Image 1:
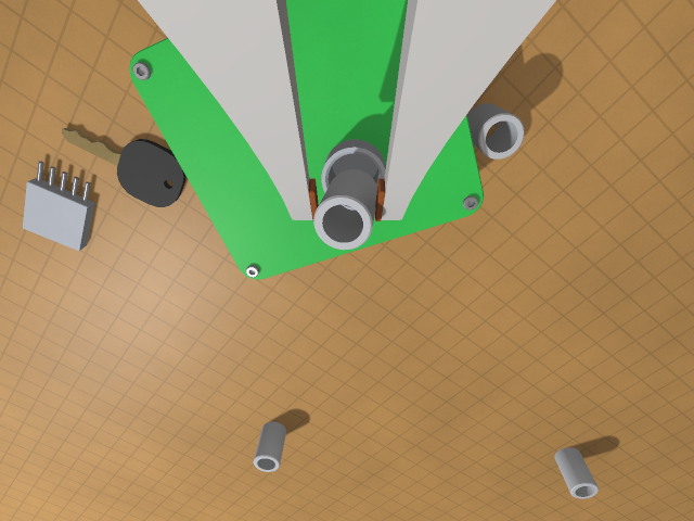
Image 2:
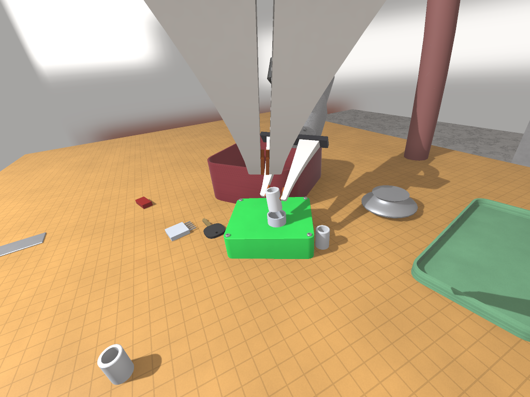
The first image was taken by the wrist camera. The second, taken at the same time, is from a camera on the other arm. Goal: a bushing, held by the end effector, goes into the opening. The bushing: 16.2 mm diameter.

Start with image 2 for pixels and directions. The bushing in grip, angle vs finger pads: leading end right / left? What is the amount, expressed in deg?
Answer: 8° right
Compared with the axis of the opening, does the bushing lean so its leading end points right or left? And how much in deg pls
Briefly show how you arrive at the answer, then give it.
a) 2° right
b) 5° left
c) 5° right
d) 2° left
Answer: Leading end at [275, 208]
20 mm back along its center line: [272, 193]
If it were straight, that would be at [274, 193]
The difference has a component of 1.6 px left
At about 0.9 px/mm, that's 1.6 / 0.9 = 1.8 mm
Its tail end leans asin(1.8 / 20) = 5° that way, so its leading end points right
So: c
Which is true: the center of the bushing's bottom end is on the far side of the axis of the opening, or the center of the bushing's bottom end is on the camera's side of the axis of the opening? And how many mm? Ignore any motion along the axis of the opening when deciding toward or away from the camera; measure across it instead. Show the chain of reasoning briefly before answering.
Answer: Image 2: leading end at [275, 208], opening at [276, 214]
Image 1: leading end at [353, 193], opening at [354, 180]
Let g be the gap along the axis, d the offset away from image 2's camera, and s the offset to the right in image 2
s ≈ -0.7 mm
In image 2 it looks 6.4 mm out along the axis: 0.84 g + 0.54 d = 6.4
In image 1 it looks 4.3 mm out along the axis: 0.31 g - 0.83 d - 0.46 s = 4.3
Solving: g = 8.6 mm, d = -1.6 mm
So: 1.6 mm to the camera's side
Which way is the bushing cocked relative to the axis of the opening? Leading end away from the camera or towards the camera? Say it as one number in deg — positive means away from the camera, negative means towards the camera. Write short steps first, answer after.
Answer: If it were straight, the bushing would be seen about 58° from end-on
It's seen about 61° from end-on
Its tail end leans 61 - 58 = 3° away from the camera, so its leading end points towards the camera
So: -3
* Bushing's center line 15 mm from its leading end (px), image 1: [347, 211]
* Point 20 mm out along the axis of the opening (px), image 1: [352, 201]
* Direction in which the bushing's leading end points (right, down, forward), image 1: [0.14, -0.48, 0.86]
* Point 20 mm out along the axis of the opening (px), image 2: [275, 199]
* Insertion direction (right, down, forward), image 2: [0.09, 0.87, 0.49]
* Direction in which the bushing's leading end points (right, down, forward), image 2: [0.18, 0.88, 0.44]
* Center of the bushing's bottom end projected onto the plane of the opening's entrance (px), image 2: [275, 214]
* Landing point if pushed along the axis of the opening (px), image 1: [354, 185]
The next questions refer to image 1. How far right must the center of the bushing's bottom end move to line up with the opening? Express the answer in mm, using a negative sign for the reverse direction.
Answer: -0.2
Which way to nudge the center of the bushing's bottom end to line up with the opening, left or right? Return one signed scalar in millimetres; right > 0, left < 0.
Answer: -0.2
